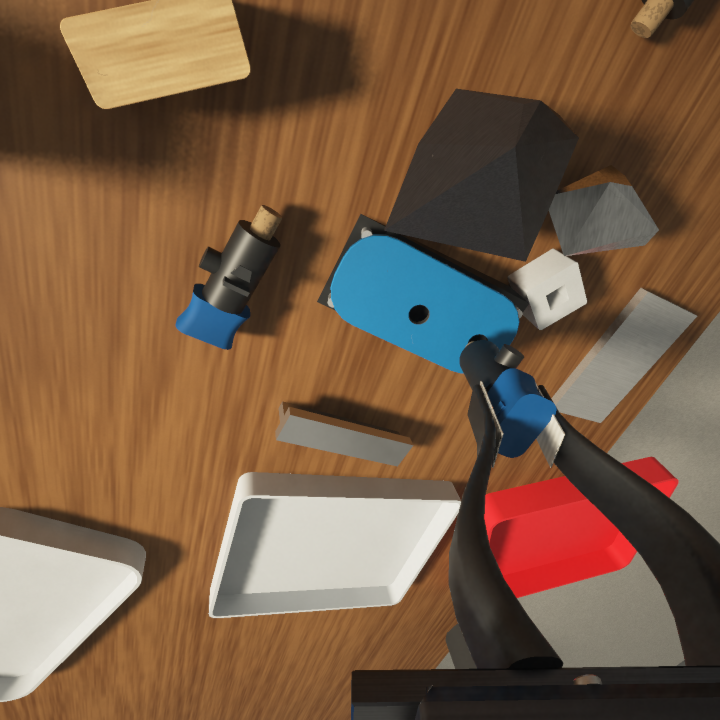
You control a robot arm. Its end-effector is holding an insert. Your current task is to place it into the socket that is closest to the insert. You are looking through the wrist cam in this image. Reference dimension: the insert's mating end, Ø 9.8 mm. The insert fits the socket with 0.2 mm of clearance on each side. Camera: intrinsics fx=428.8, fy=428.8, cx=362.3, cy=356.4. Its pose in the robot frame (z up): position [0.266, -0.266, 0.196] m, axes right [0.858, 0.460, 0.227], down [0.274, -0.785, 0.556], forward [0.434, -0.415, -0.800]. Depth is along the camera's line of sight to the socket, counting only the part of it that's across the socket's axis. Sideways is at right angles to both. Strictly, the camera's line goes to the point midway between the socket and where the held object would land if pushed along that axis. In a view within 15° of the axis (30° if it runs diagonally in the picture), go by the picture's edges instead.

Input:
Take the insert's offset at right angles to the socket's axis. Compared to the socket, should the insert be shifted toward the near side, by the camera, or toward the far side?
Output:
Toward the far side, 2.1 mm.

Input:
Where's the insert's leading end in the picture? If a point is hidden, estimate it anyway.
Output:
(473, 349)

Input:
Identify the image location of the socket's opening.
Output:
(477, 343)

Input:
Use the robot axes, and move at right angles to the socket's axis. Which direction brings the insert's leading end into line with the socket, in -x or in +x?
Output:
+x

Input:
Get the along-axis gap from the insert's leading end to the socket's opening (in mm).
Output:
6.6 mm

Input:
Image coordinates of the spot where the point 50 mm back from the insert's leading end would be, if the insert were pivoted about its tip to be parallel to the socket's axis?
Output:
(505, 407)

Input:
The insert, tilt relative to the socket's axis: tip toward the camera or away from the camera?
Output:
away

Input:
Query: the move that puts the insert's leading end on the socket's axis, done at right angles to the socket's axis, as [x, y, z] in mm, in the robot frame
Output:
[3.3, 1.6, 0.8]

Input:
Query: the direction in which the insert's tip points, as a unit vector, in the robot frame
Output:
[0.25, -0.04, -0.97]

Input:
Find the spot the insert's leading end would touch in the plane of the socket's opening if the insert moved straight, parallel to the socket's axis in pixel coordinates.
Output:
(470, 343)

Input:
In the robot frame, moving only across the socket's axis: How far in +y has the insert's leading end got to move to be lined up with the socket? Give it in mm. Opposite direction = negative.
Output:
+1.6

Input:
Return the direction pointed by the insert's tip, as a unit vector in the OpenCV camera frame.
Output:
[-0.03, -0.44, 0.90]

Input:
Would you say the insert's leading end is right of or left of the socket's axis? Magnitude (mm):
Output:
left, 3.1 mm

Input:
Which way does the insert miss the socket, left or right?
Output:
left

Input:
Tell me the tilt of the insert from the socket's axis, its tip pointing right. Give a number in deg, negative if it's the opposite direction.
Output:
-1

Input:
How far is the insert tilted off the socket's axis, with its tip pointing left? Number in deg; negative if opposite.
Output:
+1

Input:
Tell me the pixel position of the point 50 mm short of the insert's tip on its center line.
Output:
(506, 403)
